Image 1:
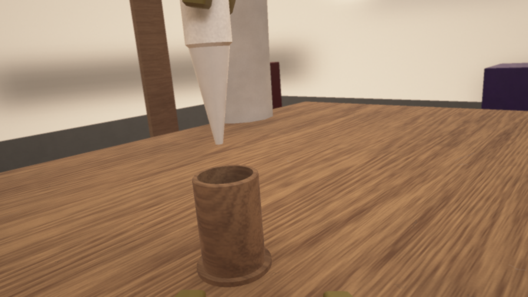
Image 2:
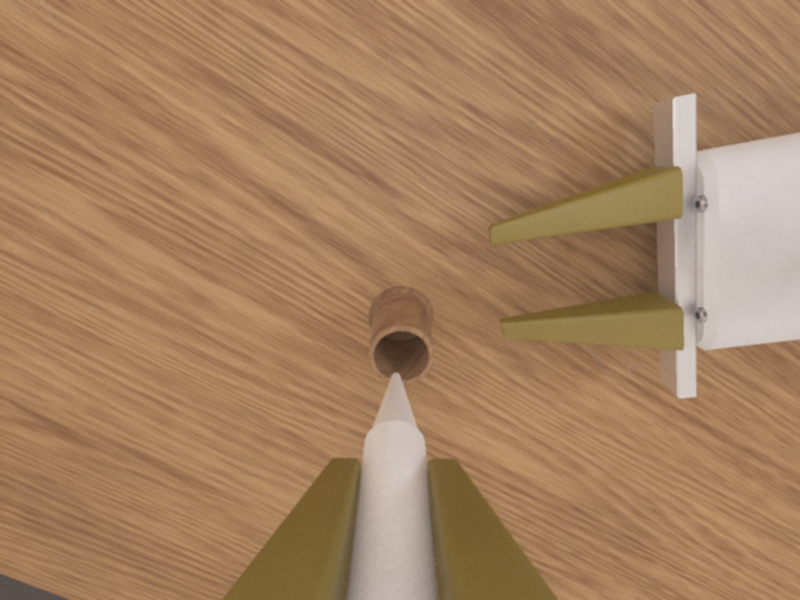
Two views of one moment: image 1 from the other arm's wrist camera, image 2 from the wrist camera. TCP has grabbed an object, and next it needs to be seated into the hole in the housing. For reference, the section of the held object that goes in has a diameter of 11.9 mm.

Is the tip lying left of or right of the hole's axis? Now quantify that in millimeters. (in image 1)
Left, 0.9 mm
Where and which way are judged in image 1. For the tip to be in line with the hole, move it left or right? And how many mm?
Right, 0.9 mm
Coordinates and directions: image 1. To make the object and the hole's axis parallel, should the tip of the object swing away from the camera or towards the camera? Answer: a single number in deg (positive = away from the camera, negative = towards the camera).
0
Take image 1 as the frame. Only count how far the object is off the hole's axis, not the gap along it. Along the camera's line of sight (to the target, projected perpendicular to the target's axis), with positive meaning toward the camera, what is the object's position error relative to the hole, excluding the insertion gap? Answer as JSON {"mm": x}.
{"mm": -2.0}
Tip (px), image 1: (219, 143)
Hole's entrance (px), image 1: (225, 174)
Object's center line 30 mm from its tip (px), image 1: (208, 42)
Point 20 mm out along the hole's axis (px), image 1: (218, 110)
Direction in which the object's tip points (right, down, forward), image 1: [0.07, 0.97, 0.25]
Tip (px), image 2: (395, 376)
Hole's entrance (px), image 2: (401, 356)
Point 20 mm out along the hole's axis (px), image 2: (401, 392)
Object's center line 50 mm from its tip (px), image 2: (393, 522)
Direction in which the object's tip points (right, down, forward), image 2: [0.00, -0.34, 0.94]
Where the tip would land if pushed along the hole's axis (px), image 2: (396, 360)
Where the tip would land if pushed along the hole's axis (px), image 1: (222, 172)
